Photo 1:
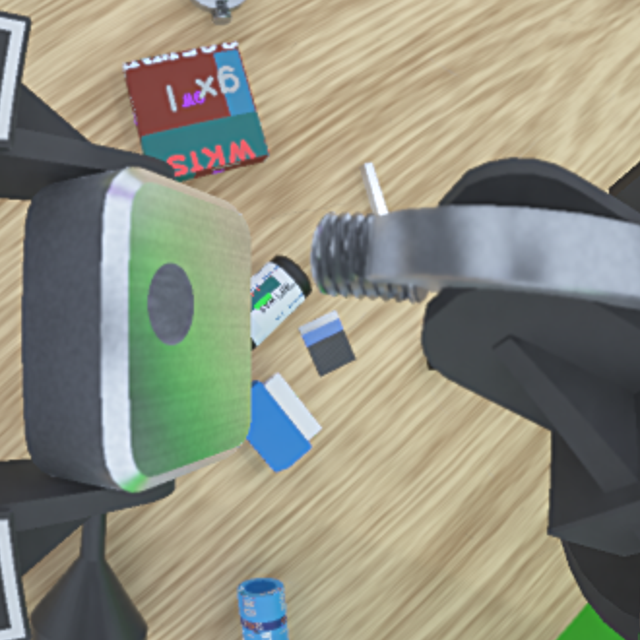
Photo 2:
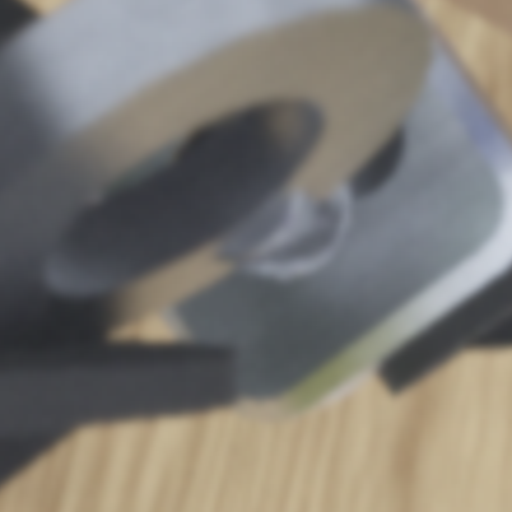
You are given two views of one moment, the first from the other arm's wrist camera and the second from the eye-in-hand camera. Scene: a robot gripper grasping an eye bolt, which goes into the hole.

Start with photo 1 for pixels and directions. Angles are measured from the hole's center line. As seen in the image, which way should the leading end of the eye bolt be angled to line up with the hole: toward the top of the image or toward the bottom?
bottom

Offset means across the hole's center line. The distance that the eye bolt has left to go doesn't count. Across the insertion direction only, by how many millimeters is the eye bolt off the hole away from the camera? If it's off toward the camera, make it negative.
+4 mm

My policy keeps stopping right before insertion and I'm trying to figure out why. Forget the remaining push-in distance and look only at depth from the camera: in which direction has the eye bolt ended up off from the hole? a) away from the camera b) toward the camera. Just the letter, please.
a

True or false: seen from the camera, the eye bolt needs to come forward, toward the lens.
True

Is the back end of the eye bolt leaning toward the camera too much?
Yes

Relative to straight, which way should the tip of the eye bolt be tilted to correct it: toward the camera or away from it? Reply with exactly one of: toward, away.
toward

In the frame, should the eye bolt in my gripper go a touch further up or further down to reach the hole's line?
down

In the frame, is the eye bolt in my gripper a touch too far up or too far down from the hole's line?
up

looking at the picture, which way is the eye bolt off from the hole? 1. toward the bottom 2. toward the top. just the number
2
